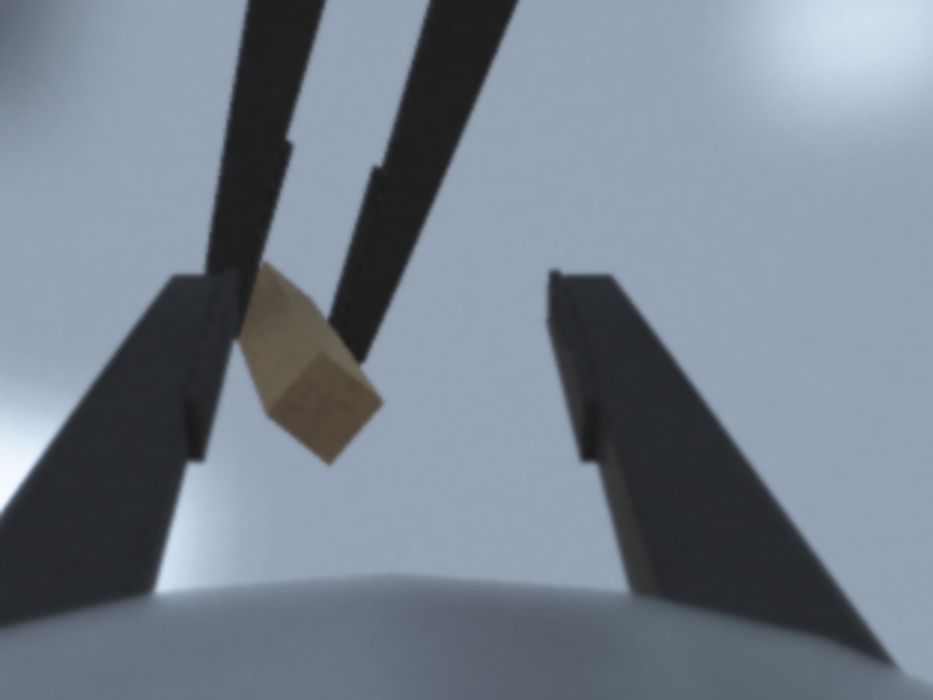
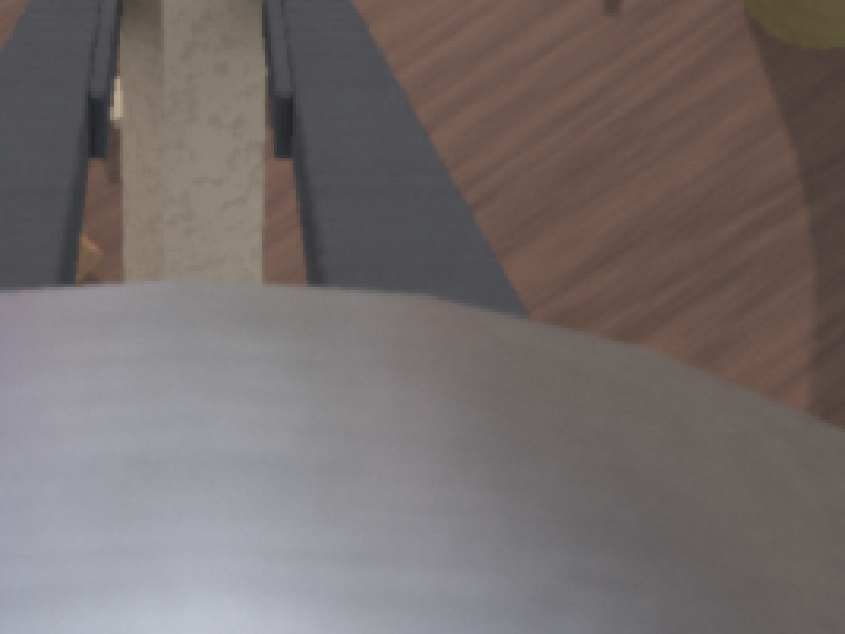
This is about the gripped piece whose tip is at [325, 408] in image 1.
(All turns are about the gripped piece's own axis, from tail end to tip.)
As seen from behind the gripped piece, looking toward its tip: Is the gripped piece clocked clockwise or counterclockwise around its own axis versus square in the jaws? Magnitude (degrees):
25 deg counterclockwise

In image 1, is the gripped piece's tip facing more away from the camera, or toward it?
toward

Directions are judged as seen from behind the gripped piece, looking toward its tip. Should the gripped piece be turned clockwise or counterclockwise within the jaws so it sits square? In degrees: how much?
25 deg clockwise
